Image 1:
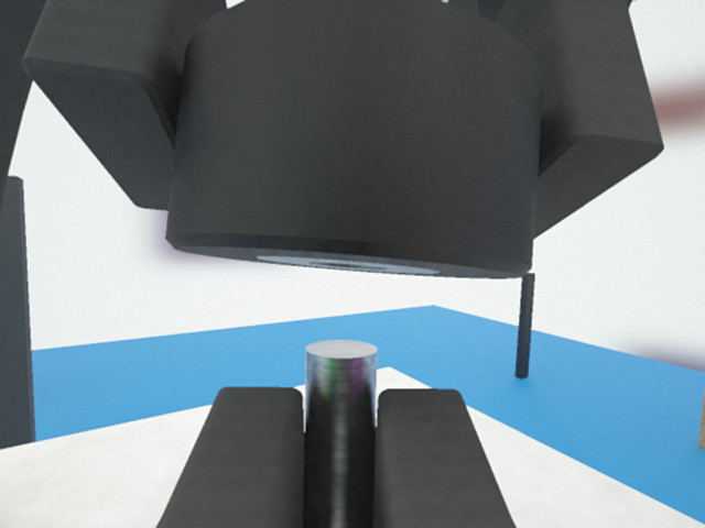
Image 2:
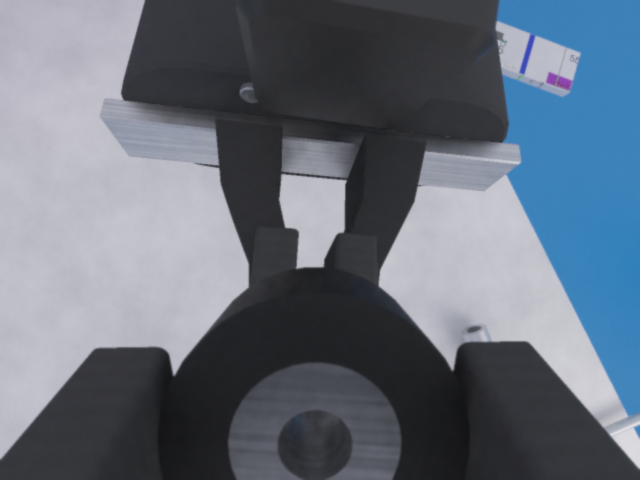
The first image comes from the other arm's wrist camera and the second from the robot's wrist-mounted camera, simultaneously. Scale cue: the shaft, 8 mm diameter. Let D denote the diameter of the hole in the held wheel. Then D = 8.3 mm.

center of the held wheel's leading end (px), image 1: (348, 266)
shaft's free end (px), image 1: (341, 348)
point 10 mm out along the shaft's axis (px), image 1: (343, 259)
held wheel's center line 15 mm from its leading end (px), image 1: (360, 123)
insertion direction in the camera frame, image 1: [-0.02, 1.00, 0.04]
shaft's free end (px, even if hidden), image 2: (312, 373)
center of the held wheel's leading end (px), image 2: (314, 374)
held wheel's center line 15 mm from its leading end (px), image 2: (315, 437)
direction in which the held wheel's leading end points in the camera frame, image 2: [-0.02, -0.10, 0.99]
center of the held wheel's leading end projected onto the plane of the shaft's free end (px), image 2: (310, 354)
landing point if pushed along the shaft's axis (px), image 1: (346, 356)

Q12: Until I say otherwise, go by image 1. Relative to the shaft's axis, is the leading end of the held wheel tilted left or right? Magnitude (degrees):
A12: left, 3.7°

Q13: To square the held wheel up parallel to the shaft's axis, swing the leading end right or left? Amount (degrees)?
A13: right, 3.7°

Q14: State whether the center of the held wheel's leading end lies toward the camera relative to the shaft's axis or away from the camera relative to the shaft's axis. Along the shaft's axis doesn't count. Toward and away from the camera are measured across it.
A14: toward

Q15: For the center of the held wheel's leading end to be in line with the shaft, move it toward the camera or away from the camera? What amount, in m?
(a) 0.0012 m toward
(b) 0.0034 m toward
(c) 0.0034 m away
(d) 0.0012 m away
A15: c

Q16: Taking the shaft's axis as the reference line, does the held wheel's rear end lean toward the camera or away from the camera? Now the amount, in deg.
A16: away, 5.0°

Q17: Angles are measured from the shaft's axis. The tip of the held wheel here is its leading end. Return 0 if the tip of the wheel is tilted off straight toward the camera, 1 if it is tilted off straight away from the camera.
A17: 0

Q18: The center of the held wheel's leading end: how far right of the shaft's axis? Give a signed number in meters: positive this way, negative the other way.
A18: 0.0006
